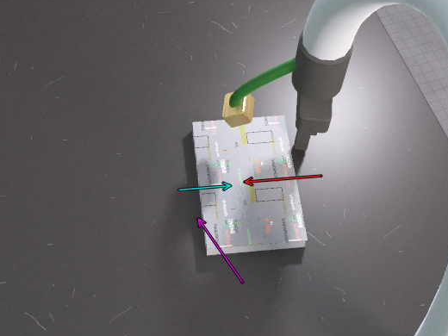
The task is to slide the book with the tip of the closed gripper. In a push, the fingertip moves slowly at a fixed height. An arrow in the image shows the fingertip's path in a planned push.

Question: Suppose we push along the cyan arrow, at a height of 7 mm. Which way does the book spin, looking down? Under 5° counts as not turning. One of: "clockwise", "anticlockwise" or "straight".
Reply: straight
